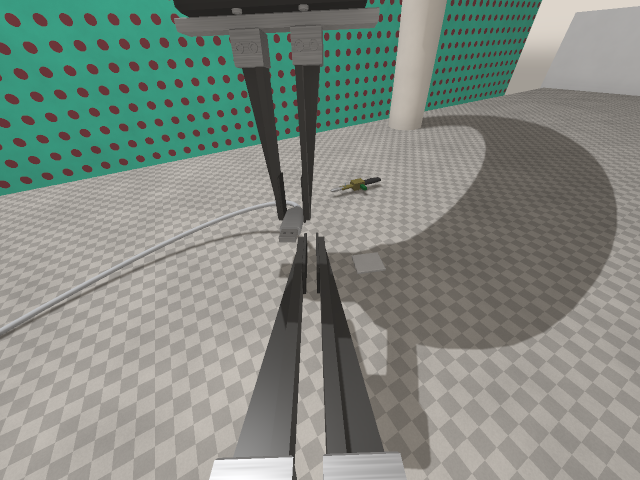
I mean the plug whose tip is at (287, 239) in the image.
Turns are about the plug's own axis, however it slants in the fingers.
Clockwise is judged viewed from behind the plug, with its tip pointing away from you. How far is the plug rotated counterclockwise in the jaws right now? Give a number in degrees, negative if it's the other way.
0
